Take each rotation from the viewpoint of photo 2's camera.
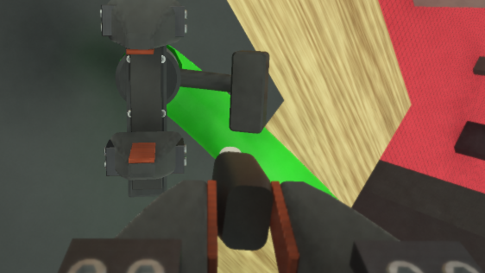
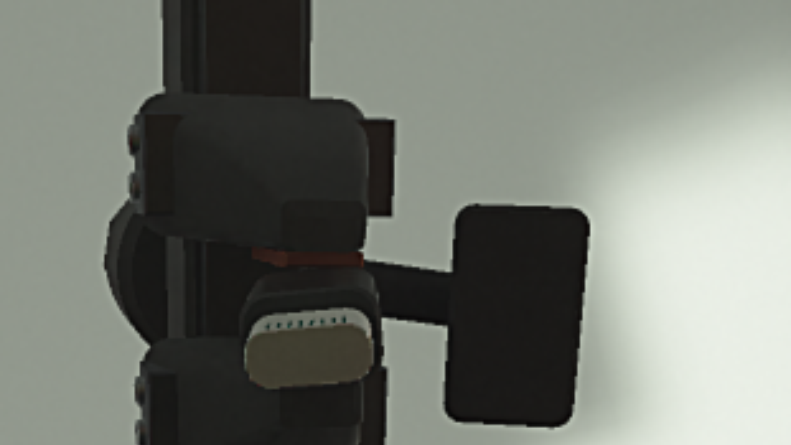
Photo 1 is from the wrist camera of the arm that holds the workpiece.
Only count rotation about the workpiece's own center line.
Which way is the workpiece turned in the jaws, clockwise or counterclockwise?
counterclockwise
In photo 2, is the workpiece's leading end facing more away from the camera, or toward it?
toward
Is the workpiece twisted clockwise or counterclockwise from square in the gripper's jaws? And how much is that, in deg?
counterclockwise, 6 degrees
